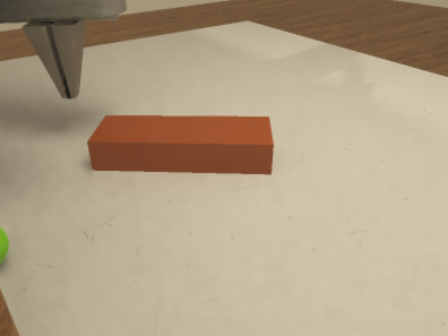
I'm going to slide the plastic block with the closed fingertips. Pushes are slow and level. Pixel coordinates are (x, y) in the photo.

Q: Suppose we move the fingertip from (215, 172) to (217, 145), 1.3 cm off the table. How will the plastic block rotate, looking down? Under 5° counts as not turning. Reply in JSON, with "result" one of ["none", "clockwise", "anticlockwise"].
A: {"result": "anticlockwise"}

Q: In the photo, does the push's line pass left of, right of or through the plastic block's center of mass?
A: Right of it

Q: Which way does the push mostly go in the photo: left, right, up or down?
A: up
